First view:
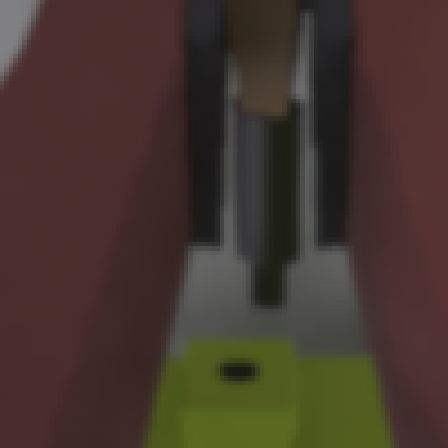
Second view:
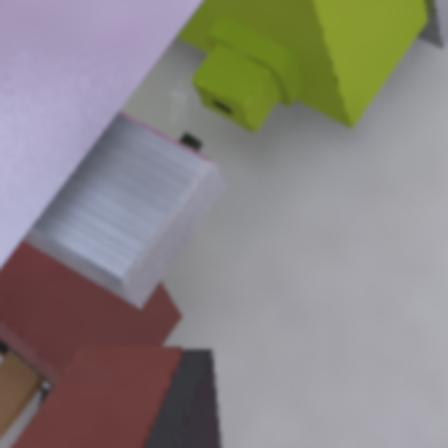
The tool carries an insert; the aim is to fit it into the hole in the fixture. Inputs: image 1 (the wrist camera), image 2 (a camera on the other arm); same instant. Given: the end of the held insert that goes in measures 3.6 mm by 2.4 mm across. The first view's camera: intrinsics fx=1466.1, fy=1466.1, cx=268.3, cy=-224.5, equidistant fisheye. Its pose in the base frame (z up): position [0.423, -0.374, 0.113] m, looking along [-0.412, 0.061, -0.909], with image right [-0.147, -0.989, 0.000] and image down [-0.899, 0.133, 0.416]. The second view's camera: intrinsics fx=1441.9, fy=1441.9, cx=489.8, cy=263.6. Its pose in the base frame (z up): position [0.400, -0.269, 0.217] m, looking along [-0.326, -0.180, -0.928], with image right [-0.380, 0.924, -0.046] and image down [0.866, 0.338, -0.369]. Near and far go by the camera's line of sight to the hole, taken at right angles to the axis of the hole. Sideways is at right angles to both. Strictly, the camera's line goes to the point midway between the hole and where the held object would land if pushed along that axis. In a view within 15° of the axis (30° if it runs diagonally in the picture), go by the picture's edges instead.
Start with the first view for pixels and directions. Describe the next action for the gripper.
Twist the insert 14° counterclockwise, as seen from its rear end. Shift the insert 2.8 mm left and 3.9 mm to the near side. Then slide it straight in.
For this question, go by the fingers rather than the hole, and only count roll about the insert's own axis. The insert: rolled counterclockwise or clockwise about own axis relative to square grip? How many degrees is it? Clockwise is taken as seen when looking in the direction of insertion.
Hard to tell from this view: somewhere between 38° clockwise and 0°. A closer look or another angle would help.
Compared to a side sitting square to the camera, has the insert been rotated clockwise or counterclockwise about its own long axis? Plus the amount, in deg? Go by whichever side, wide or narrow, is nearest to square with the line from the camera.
Unclear from this view: probably between 21° clockwise and 16° counterclockwise. I'd look again from closer, or from another side.
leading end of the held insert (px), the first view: x=268, y=300
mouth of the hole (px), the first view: x=238, y=371
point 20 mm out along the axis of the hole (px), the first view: x=235, y=212
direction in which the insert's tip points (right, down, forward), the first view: [0.00, 0.91, 0.42]
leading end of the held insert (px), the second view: x=193, y=138
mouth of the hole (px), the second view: x=222, y=107
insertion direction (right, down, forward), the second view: [0.51, -0.81, 0.30]
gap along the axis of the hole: 5.5 mm
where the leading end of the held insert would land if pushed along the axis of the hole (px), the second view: x=213, y=111
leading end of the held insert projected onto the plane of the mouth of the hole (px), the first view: x=268, y=340
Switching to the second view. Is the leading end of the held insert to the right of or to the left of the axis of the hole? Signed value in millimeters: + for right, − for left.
-0.7
